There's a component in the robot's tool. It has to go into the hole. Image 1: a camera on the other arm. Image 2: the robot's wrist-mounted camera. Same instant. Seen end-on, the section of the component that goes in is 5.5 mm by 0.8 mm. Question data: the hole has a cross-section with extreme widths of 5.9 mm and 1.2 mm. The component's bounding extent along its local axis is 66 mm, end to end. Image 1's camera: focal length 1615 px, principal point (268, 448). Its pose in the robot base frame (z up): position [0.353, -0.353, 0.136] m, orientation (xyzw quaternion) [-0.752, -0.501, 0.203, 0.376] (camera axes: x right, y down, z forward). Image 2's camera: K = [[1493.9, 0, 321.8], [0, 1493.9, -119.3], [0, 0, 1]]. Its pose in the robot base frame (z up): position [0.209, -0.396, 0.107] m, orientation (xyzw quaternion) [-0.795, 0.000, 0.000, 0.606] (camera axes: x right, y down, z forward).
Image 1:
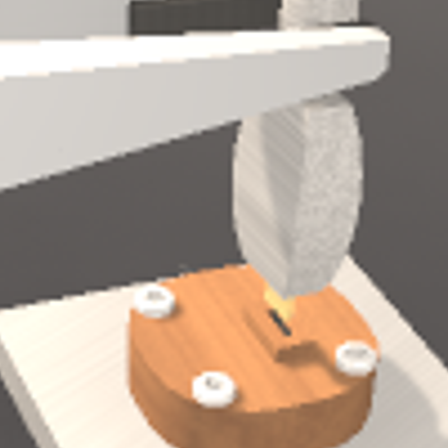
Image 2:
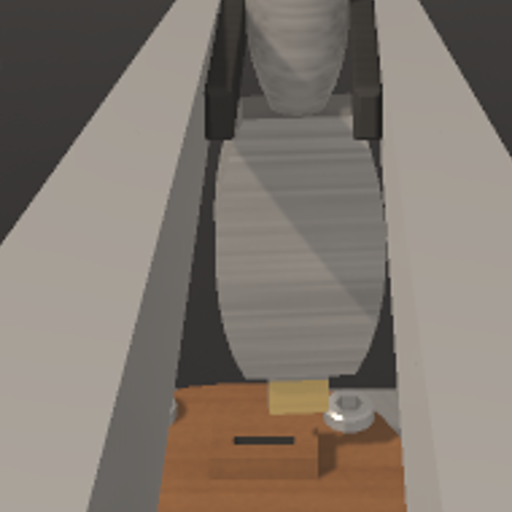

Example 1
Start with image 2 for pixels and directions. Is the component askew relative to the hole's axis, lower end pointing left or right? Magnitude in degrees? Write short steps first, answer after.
Lower end at (298, 411)
30 mm back along its center line: (297, 106)
If it were straight, that would be at (297, 112)
The difference has a component of 0.7 px right
At about 11.38 px/mm, that's 0.7 / 11.38 = 0.1 mm
Its upper end leans asin(0.1 / 30) = 0° that way
Answer: 0°
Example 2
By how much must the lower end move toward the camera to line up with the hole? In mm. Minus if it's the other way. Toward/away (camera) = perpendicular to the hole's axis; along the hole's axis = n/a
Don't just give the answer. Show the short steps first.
Image 2: lower end at (298, 411), hole at (264, 440)
Image 1: lower end at (277, 309), hole at (279, 322)
Let g be the gap along the axis, d the offset away from image 2's camera, and s the offset to the right in image 2
s ≈ 3.3 mm
In image 2 it looks 2.4 mm out along the axis: 0.81 g + 0.59 d - 0.01 s = 2.4
In image 1 it looks -0.4 mm across the axis (right is positive): 0.87 d + 0.5 s = -0.4
Solving: g = 4.7 mm, d = -2.4 mm
Answer: -2.4
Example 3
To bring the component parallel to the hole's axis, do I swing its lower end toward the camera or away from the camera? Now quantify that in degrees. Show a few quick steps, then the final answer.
If it were straight, the component would be seen about 55° from end-on
It's seen about 58° from end-on
Its upper end leans 58 - 55 = 3° away from the camera, so its lower end points toward the camera
Answer: 3° away
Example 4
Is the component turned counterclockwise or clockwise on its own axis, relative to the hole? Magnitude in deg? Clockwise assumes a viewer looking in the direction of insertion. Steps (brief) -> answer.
Across its lower end, its midline runs from (268, 412) to (328, 409)
Matched to the hole, that would run from (268, 411) to (328, 411)
So it's rolled about 5° counterclockwise
Answer: 5° counterclockwise
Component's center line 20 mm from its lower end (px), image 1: (297, 166)
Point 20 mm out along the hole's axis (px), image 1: (292, 186)
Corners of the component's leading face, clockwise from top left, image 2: (268, 410), (328, 407), (328, 412), (269, 415)
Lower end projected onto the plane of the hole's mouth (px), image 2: (298, 455)
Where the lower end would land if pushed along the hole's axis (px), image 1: (274, 340)
